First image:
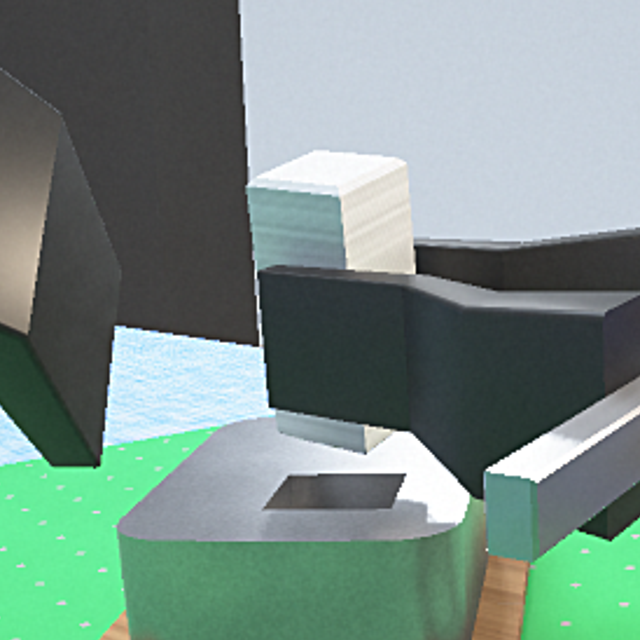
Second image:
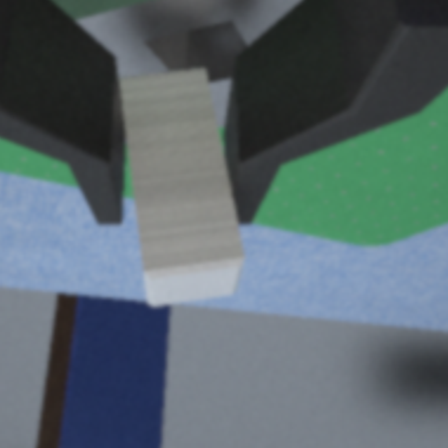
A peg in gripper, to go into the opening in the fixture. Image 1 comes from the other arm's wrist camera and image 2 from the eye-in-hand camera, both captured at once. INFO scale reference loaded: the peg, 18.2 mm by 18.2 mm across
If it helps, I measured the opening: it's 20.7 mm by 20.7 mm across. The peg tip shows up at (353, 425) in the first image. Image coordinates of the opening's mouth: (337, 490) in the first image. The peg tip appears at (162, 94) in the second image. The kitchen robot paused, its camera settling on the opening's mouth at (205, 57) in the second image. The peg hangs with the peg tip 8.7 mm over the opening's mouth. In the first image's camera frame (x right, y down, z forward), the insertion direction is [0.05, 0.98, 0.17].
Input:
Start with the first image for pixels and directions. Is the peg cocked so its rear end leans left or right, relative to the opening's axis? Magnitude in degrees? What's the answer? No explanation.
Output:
2.5° left
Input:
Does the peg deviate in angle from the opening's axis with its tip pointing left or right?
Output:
right
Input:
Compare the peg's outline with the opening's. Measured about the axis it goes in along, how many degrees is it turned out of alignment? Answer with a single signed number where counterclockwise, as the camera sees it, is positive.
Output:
-26.6 degrees
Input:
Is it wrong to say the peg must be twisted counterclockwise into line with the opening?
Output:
No
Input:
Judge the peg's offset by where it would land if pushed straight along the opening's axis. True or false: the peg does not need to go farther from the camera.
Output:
True
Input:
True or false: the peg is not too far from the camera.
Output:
False
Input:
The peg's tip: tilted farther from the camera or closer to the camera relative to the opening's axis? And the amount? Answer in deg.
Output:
12.8° farther
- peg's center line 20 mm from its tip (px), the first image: (341, 315)
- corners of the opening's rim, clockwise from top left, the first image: (288, 474), (407, 472), (391, 509), (261, 510)
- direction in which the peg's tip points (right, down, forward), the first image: [0.07, 0.92, 0.39]
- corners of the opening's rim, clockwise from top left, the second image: (143, 41), (231, 20), (265, 71), (184, 88)
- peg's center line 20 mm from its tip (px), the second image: (175, 172)
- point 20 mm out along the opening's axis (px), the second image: (201, 136)
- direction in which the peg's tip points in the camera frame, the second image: [-0.15, -0.86, 0.49]
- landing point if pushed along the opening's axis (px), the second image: (165, 61)
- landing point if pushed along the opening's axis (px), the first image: (356, 475)
